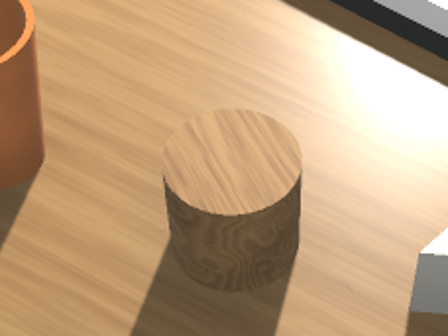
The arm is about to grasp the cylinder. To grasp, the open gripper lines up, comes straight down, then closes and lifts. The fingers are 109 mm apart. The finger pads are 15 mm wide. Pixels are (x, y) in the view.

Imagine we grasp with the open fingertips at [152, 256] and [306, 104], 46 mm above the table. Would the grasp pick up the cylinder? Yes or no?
Yes
